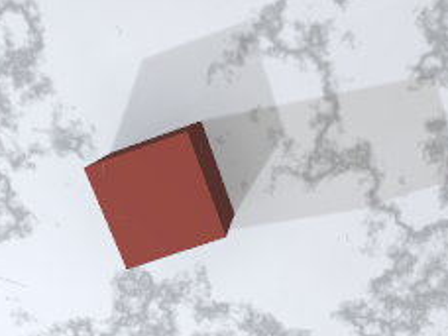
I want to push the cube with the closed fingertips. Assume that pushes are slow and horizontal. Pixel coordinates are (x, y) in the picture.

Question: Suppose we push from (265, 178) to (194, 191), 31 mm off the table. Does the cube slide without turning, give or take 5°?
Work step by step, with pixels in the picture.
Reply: In the picture, it goes mostly left.
The center of mass is at (165, 192). Projected to the push's height, it's at (161, 197).
The push's line passes through the center of mass.
Pushing left, through the center of mass, slides it with almost no turn.
Answer: Yes.
